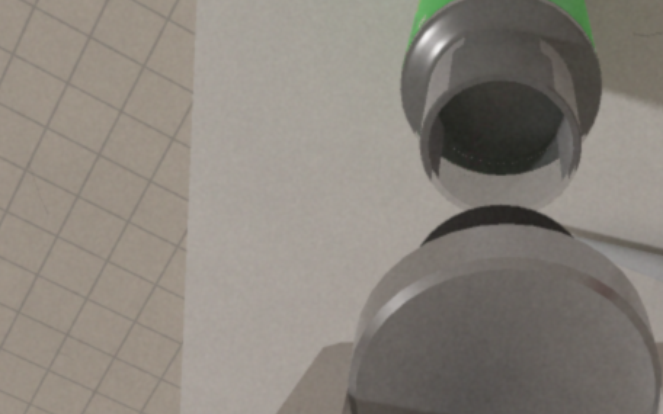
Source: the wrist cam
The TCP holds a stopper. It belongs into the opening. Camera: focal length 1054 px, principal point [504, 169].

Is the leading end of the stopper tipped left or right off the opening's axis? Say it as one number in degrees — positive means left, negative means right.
2
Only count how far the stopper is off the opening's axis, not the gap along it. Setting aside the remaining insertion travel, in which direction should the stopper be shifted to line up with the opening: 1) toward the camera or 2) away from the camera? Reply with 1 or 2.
2
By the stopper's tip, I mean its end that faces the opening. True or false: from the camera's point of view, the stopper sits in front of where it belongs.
True
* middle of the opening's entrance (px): [500, 148]
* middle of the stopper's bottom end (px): [499, 283]
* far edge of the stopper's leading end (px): [498, 356]
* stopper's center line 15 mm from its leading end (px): [502, 344]
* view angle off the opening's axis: 25°
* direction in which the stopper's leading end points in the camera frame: [-0.04, -0.44, 0.90]
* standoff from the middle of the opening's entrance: 56 mm
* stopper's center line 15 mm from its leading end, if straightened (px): [498, 344]
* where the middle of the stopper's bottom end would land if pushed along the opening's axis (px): [500, 126]
